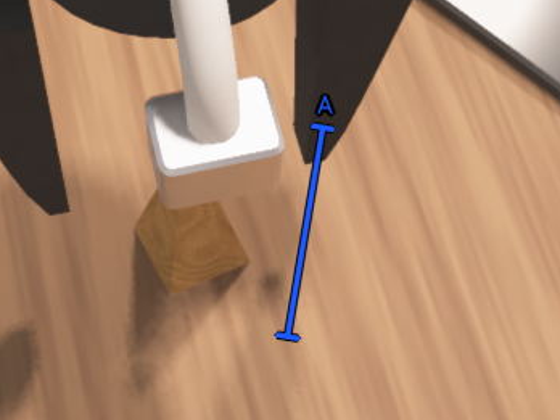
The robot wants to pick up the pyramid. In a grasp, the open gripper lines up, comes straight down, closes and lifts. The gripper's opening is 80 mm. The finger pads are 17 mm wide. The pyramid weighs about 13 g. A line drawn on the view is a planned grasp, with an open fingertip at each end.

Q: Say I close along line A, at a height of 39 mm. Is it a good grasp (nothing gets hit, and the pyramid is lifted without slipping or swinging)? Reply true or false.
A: false
